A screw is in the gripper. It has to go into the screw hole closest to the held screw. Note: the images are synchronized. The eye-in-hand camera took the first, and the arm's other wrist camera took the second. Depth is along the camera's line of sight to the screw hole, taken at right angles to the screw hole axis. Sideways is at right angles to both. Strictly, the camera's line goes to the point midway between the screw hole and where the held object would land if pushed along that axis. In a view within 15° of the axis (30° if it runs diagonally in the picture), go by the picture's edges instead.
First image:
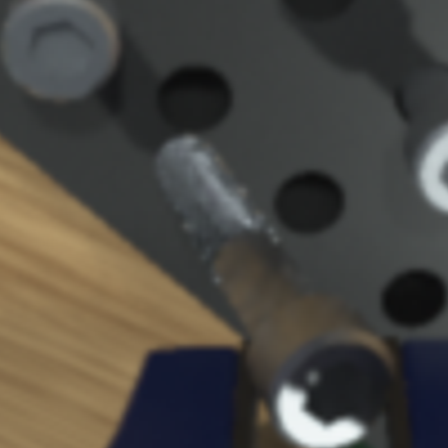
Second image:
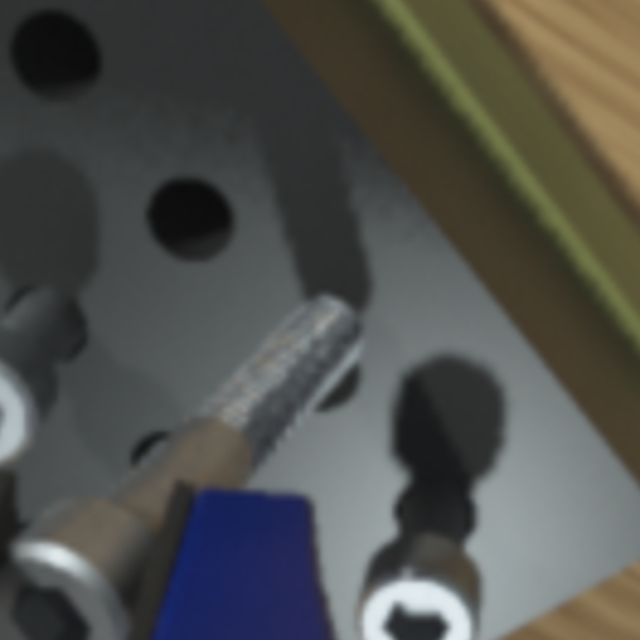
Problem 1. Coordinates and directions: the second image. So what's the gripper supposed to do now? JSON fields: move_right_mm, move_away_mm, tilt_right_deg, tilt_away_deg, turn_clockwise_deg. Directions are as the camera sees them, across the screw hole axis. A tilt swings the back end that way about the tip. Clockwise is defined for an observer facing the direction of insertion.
{"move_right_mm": 0.2, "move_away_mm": 5.4, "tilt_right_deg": 12, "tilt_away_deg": -6, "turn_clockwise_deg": 0}
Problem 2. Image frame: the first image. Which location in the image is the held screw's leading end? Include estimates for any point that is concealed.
(184, 164)
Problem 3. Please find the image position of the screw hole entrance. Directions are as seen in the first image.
(195, 99)
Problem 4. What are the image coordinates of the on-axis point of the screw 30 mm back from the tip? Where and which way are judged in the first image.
(289, 323)
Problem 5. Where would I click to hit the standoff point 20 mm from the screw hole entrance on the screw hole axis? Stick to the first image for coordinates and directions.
(203, 199)
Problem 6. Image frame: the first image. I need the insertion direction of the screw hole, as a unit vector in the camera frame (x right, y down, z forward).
[-0.11, -0.37, 0.92]
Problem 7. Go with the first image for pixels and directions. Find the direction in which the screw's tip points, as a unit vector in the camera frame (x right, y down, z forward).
[-0.34, -0.32, 0.88]
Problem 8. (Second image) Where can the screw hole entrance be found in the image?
(317, 372)
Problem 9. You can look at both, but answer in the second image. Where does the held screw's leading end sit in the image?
(331, 330)
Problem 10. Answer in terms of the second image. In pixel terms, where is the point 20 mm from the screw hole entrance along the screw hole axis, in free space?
(268, 498)
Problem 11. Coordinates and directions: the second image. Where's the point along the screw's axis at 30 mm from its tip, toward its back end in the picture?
(139, 529)
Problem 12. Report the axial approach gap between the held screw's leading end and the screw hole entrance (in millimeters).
3.1 mm
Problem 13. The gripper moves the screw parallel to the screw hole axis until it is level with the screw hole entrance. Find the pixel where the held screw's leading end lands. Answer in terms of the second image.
(337, 315)
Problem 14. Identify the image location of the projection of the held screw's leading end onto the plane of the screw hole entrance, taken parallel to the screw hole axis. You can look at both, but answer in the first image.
(183, 149)
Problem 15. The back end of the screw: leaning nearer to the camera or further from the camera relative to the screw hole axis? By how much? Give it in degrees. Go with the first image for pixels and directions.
nearer, 1.7°
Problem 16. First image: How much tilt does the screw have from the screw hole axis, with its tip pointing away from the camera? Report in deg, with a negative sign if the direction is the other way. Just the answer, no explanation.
1.7
